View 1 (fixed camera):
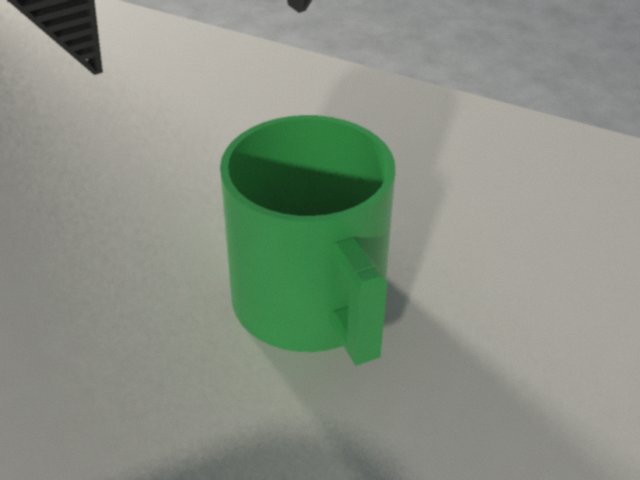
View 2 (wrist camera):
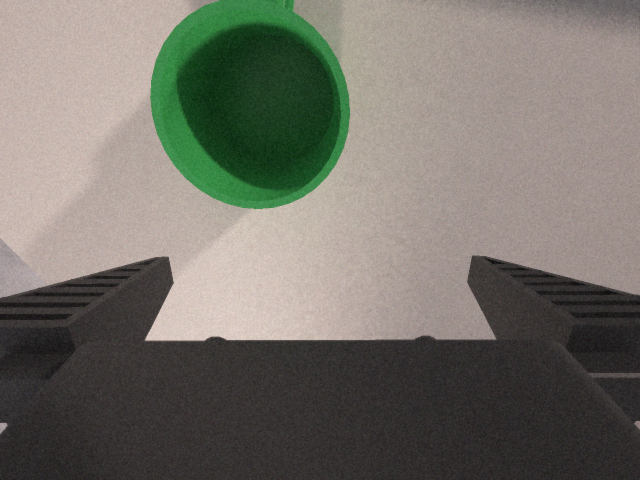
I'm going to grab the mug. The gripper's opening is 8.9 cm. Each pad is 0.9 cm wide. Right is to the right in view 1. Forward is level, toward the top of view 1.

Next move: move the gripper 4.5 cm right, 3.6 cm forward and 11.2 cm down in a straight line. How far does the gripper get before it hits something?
About 10.5 cm
